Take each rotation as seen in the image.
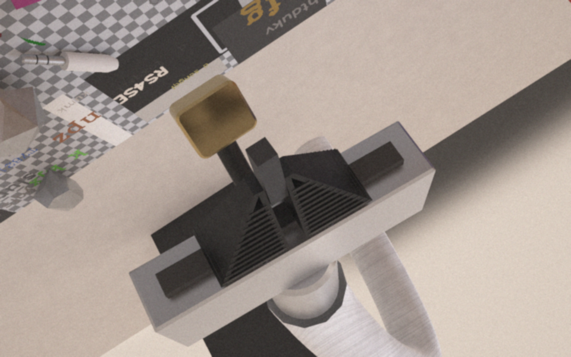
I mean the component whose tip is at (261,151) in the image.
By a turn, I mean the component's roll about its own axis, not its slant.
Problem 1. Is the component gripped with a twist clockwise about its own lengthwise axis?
no
